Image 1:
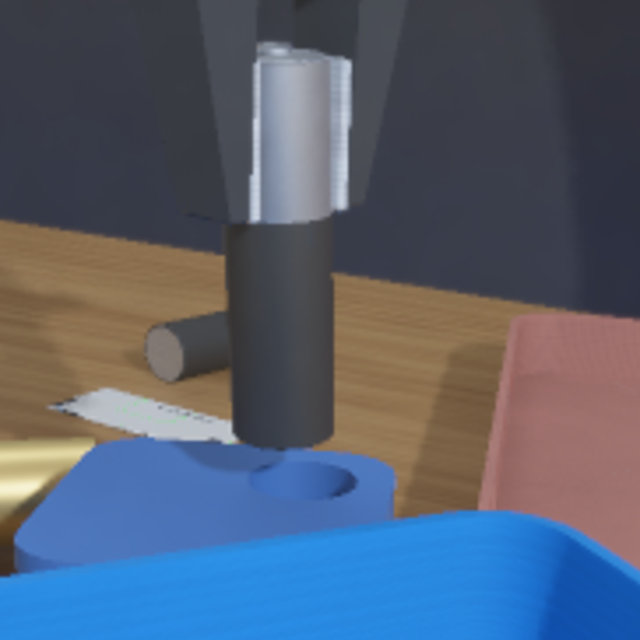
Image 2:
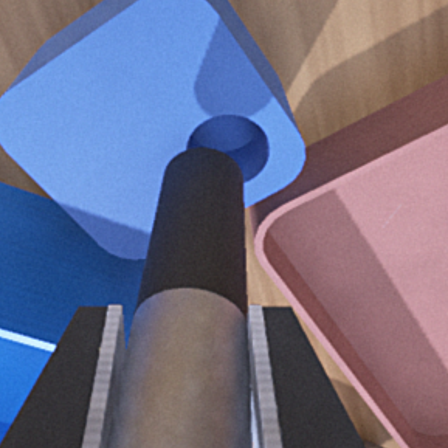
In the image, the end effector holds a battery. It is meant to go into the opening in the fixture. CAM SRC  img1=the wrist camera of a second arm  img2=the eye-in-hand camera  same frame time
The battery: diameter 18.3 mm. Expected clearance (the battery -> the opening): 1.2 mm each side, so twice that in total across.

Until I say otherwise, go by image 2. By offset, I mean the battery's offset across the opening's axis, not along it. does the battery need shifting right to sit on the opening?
yes
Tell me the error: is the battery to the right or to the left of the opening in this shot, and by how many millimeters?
To the left, 6.2 millimeters
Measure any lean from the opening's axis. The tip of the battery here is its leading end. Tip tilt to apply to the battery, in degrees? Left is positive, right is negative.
+4°
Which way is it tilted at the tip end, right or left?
right
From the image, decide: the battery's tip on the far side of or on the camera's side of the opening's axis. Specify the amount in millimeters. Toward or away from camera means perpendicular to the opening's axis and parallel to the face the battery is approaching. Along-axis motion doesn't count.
Far side, 0.4 mm
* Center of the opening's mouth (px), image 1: [302, 479]
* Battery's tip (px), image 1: [283, 432]
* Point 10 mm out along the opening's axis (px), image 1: [303, 429]
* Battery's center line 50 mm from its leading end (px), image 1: [275, 149]
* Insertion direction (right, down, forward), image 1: [-0.07, 0.91, 0.41]
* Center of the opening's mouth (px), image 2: [227, 151]
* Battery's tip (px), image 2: [203, 180]
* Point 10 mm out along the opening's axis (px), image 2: [230, 175]
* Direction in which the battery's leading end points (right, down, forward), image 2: [0.07, -0.45, 0.89]
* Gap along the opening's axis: 11.1 mm
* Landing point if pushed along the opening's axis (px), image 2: [202, 154]
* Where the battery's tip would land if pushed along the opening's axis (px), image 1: [283, 489]
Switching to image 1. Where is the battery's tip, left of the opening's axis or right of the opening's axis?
Left
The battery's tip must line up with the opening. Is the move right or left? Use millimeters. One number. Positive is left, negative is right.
-3.6
